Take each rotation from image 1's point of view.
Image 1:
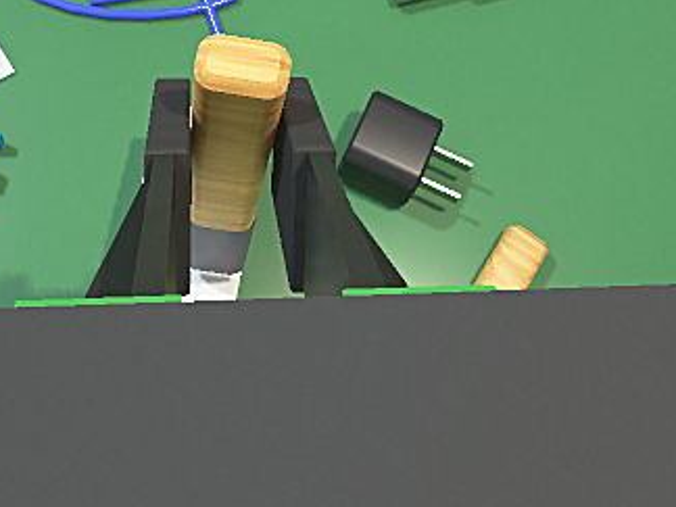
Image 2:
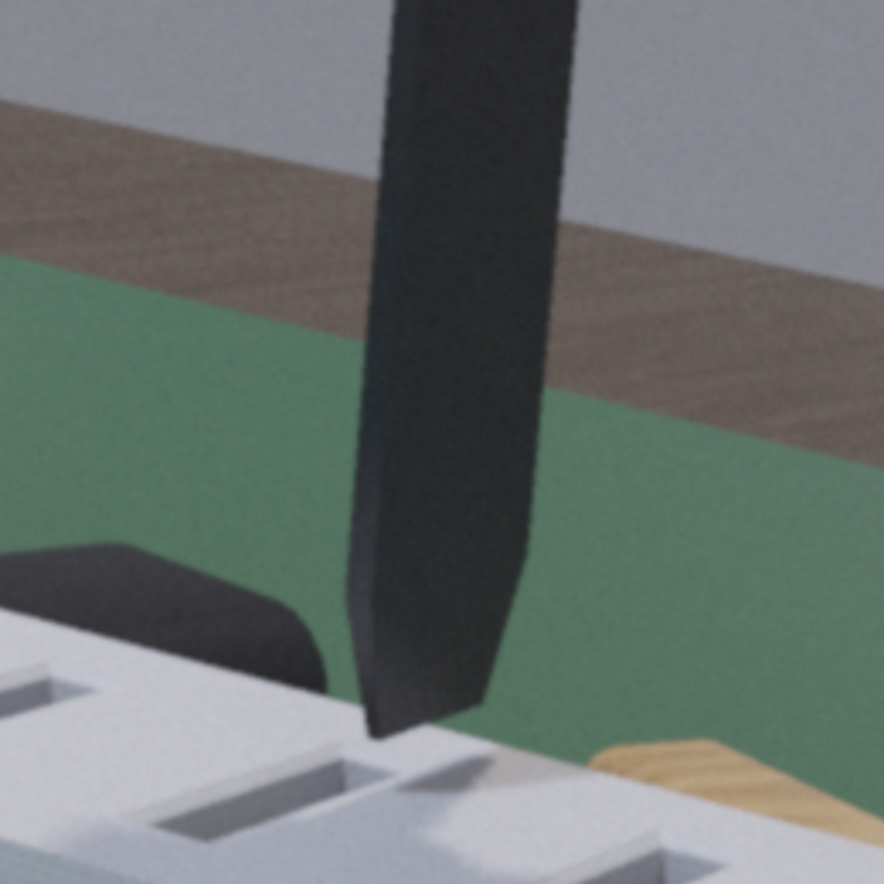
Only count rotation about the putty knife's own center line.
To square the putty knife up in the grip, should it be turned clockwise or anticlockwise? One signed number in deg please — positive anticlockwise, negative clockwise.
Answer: 10
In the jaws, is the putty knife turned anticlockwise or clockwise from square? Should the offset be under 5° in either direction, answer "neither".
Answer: Clockwise
